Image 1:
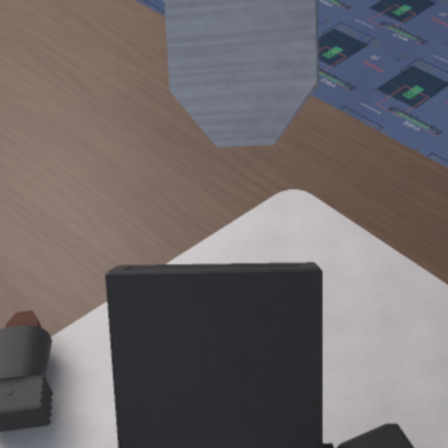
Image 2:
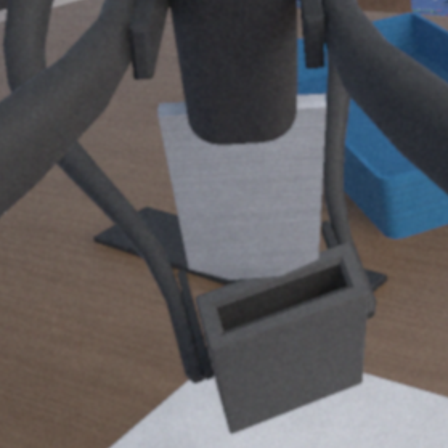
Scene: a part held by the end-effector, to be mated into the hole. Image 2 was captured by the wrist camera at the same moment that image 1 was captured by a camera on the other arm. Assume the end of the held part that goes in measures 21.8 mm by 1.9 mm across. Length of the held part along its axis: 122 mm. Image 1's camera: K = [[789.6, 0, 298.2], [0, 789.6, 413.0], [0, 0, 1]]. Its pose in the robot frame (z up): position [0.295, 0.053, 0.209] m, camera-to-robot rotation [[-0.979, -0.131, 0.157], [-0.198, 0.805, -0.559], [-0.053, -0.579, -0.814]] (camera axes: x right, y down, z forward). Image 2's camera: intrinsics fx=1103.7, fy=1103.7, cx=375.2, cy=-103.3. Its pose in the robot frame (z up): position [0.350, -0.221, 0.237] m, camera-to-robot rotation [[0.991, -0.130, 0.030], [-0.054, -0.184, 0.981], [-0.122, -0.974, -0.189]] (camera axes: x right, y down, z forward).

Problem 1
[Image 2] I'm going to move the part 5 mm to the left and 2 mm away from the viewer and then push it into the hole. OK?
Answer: Not yet. That move goes the wrong way. Swing the part's tail end 3 deg away from the viewer, pivoting on its tip. Turn it 16 deg anticlockwise, as seen from its tail end. Move the part 5 mm to the right and 2 mm away from the viewer. Then guide it straight in.
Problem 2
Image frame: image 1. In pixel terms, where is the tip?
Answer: (245, 146)
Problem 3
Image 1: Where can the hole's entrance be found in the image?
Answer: (215, 266)
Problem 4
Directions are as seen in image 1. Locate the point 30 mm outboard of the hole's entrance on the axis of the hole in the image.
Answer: (207, 48)
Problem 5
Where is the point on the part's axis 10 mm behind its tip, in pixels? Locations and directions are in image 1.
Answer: (242, 72)
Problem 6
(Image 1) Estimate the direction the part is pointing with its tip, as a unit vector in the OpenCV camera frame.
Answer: [0.02, 0.97, 0.22]
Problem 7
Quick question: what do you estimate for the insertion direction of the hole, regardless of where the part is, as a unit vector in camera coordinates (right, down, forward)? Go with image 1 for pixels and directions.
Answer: [0.01, 0.96, 0.27]
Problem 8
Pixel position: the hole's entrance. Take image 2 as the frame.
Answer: (282, 295)
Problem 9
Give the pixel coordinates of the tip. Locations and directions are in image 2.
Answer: (255, 275)
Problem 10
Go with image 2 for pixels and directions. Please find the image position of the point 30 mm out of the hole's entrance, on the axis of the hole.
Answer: (276, 227)
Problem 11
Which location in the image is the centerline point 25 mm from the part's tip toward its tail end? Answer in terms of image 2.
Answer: (251, 218)
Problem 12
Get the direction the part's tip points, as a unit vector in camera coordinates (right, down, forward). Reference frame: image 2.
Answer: [-0.06, 0.62, 0.78]
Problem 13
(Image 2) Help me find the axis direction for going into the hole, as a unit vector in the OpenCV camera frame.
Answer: [-0.03, 0.66, 0.75]
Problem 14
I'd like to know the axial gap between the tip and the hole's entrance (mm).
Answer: 17 mm
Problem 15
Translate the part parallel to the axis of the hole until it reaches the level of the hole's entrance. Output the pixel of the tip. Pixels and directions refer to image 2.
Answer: (259, 311)
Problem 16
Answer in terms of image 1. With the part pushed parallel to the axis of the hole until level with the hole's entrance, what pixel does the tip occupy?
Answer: (248, 265)
